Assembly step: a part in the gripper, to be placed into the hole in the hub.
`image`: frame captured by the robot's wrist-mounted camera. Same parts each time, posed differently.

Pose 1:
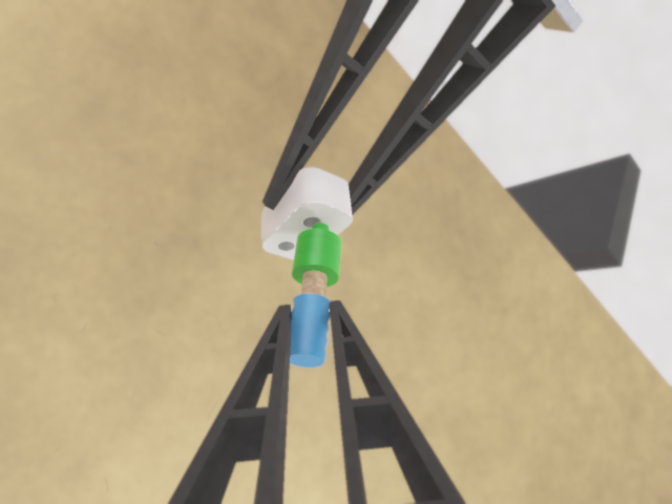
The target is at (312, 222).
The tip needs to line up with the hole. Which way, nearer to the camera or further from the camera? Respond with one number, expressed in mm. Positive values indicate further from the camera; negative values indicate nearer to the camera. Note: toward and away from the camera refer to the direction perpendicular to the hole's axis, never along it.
-0.2

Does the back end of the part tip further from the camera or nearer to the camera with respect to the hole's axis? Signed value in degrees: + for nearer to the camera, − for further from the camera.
0.2

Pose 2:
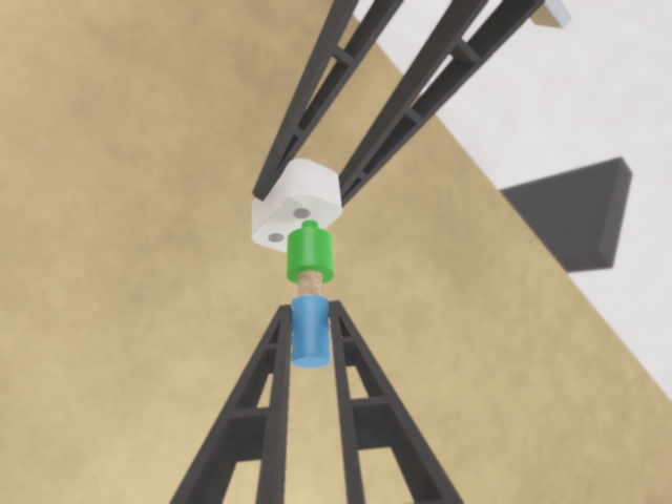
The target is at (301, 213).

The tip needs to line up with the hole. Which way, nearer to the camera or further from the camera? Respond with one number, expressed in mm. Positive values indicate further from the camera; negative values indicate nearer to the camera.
0.6

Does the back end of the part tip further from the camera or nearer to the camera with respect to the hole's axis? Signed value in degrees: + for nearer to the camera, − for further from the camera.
-3.8

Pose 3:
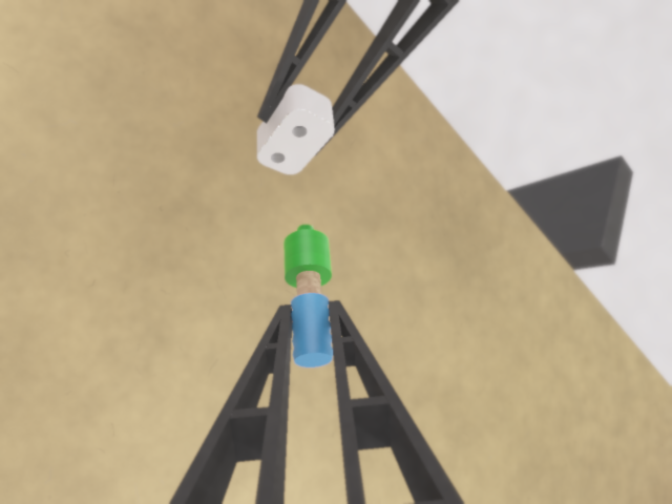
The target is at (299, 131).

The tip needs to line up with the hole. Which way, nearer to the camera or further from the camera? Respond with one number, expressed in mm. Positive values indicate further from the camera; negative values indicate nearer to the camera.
0.0

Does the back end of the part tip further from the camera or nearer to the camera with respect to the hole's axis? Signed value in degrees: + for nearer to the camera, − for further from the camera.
0.0

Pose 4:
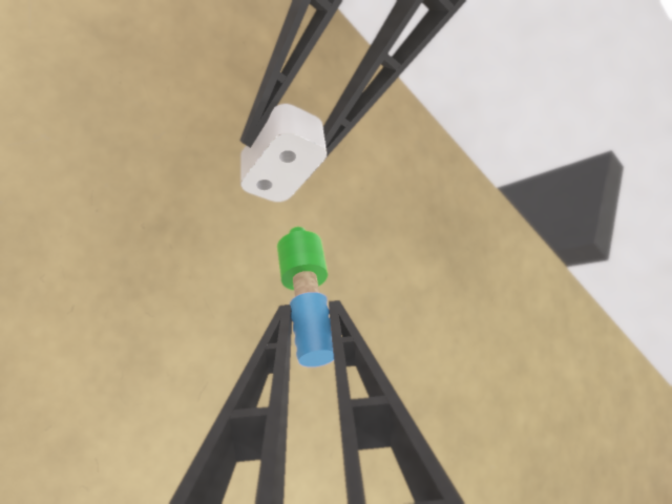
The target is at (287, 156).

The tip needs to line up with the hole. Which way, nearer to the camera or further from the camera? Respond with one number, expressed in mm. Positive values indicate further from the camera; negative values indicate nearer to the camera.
-10.4

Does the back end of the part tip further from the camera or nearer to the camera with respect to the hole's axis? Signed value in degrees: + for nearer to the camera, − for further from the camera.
2.4

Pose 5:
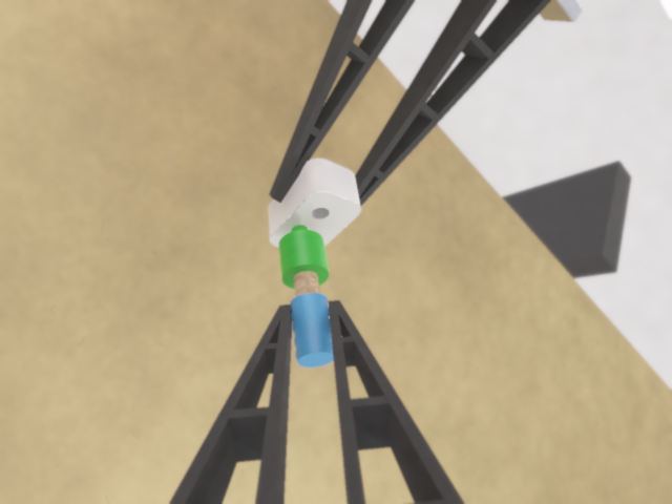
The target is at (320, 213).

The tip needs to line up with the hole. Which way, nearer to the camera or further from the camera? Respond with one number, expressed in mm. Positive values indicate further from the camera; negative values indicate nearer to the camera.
-4.3

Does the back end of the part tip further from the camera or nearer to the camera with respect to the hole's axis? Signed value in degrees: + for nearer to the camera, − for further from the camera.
0.0

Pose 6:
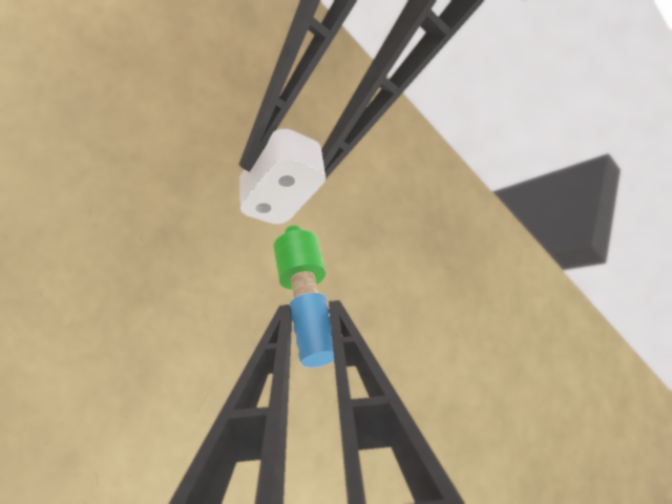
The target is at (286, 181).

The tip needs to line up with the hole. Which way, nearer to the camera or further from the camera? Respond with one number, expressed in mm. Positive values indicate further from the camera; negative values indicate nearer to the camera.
-3.2

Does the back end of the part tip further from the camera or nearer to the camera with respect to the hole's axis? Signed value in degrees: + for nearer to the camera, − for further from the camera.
-0.1

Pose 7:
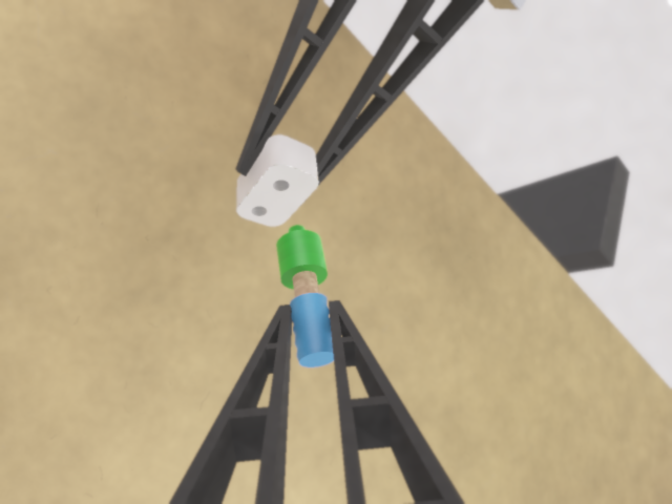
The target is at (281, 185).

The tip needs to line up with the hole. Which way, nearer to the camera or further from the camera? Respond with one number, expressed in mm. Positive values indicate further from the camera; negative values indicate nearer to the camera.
2.6

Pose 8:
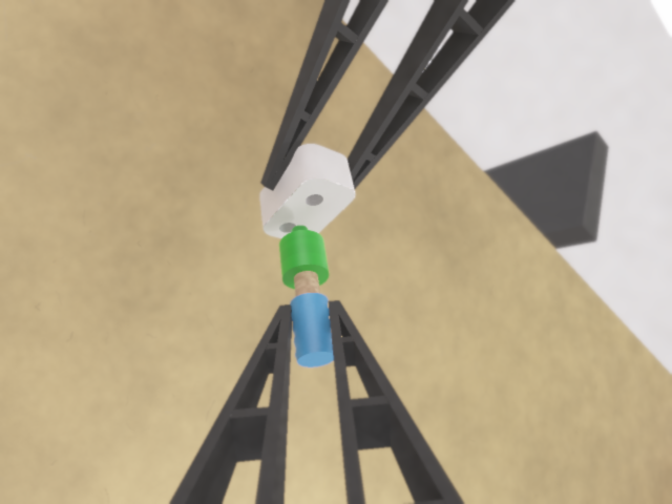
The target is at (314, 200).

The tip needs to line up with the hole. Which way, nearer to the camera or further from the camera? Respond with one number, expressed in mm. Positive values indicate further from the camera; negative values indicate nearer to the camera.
-9.2

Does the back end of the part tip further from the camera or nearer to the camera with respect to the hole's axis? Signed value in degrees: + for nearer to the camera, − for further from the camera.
3.0
